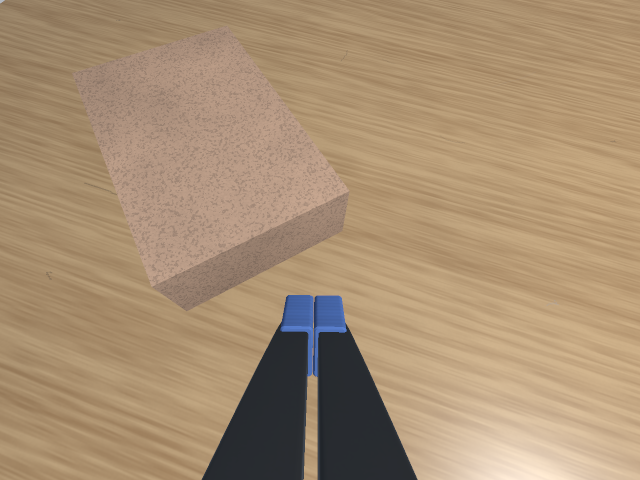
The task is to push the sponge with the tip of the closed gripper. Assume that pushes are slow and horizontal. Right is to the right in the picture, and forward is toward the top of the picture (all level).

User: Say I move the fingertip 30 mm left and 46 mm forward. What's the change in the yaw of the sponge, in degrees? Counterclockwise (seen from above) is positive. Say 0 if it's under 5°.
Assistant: 0

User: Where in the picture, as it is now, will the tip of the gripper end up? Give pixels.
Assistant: (237, 199)
